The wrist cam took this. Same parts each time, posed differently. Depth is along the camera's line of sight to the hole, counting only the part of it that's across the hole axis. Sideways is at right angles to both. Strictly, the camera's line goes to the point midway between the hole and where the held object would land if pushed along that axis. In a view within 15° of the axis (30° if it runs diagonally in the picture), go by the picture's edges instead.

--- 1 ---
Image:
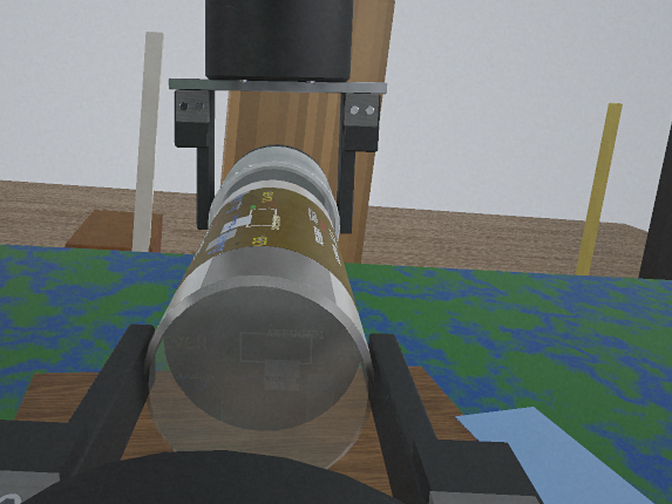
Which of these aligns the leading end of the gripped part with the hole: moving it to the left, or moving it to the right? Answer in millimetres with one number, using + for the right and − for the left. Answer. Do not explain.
0
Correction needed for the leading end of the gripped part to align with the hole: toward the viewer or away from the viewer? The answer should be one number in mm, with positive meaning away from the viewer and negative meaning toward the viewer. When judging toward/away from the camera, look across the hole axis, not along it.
0
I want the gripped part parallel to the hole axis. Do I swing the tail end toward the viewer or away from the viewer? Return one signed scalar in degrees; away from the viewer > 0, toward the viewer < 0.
0
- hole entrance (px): [273, 226]

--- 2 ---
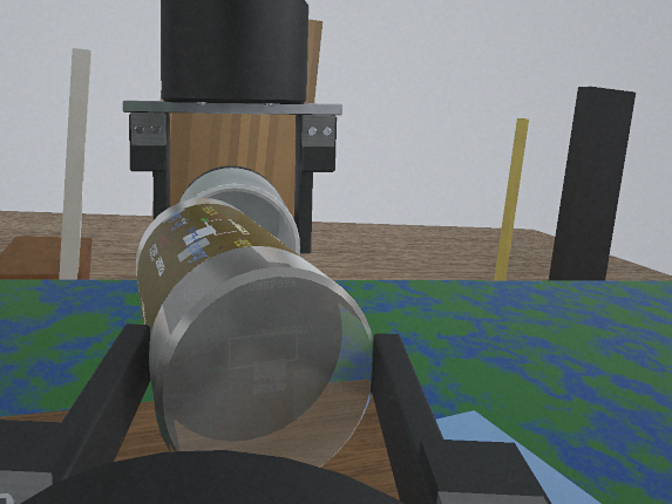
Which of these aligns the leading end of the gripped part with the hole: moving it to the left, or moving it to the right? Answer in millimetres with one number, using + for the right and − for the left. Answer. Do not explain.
+17
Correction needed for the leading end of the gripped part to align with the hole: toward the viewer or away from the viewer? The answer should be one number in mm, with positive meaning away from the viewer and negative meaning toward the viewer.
+2
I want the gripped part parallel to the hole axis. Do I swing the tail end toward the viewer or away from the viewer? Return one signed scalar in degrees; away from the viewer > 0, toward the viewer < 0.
+3
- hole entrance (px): [234, 249]

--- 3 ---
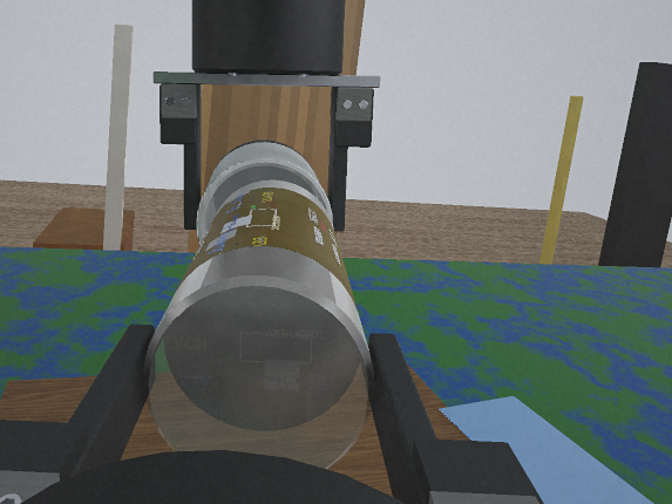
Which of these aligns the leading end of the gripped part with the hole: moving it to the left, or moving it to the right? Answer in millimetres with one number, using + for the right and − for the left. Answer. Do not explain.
-3
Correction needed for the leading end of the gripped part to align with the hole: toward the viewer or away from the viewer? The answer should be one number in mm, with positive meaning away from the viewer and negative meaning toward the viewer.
-3
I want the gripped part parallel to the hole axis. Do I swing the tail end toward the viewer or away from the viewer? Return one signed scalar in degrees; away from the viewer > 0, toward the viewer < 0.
+1
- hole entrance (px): [264, 225]

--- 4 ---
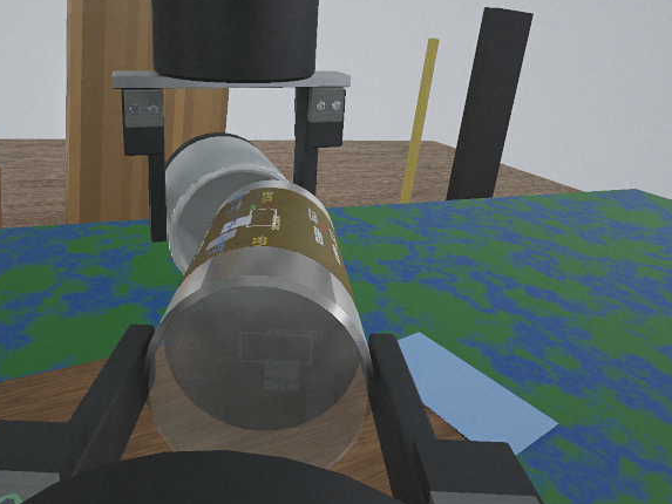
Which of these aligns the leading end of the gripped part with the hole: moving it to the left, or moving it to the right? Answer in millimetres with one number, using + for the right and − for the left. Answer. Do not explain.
-12
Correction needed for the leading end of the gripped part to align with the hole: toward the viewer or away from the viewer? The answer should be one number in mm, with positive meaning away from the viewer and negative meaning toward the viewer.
-8
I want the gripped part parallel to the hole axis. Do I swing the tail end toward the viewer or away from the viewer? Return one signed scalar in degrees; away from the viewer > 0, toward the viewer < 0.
+15
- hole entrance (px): [239, 231]

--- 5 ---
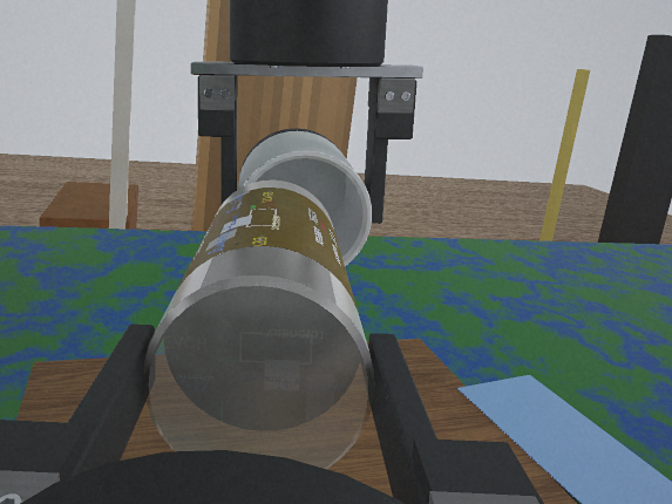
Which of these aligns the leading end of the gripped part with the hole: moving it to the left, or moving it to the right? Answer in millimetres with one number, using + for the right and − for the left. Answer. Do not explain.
+17
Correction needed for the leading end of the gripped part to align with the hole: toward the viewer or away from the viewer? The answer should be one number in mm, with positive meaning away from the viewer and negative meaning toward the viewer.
-4
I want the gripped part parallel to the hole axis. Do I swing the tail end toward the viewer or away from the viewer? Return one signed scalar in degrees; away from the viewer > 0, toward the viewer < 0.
+4
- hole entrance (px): [303, 218]

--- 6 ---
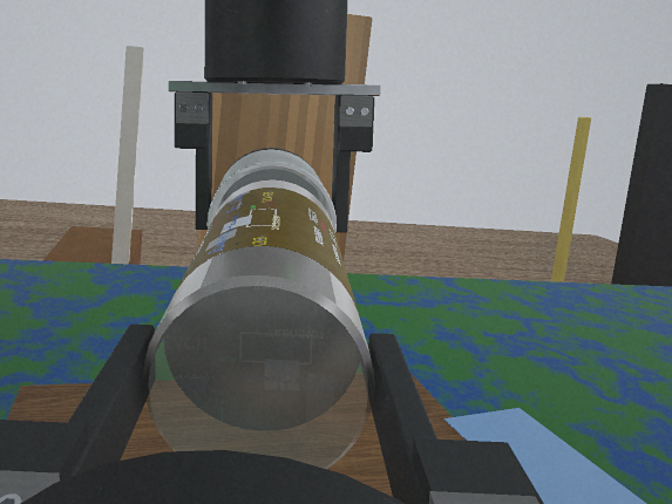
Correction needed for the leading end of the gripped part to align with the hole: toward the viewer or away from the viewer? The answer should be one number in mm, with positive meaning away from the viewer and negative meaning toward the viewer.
0
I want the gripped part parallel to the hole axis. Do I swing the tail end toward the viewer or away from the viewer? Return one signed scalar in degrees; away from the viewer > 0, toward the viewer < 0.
-2
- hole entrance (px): [271, 225]

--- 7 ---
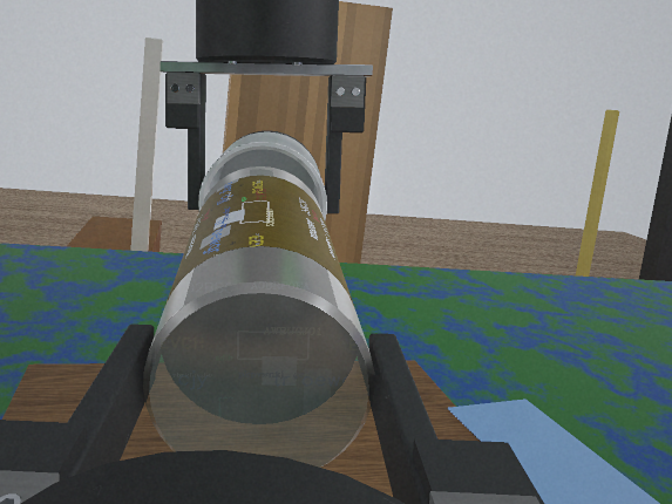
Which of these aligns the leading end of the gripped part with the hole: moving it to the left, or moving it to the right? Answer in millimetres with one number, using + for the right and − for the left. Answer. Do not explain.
-1
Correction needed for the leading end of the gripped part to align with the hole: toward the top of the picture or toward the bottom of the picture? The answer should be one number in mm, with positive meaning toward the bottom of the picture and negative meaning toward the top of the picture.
-3
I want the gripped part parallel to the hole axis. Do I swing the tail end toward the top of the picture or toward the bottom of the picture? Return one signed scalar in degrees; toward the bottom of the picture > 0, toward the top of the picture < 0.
-5
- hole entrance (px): [262, 205]

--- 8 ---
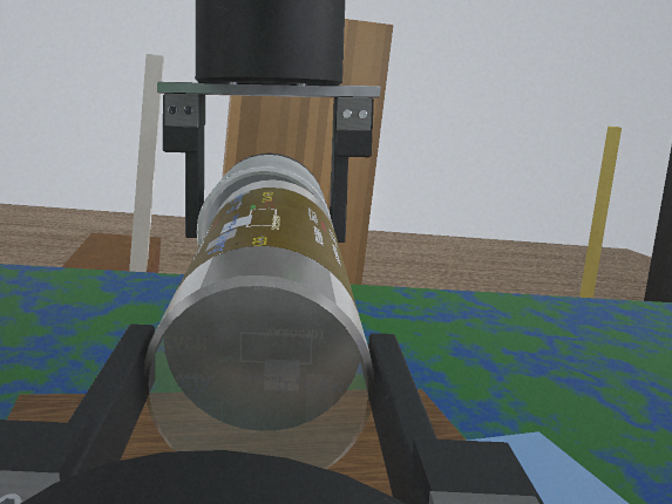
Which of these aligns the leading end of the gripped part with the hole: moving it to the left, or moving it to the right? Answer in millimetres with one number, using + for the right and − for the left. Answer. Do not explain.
-4
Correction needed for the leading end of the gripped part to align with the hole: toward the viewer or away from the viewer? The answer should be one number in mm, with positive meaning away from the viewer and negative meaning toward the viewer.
+1
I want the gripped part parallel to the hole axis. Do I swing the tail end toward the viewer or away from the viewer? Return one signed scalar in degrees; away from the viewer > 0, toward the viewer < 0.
-3
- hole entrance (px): [264, 234]
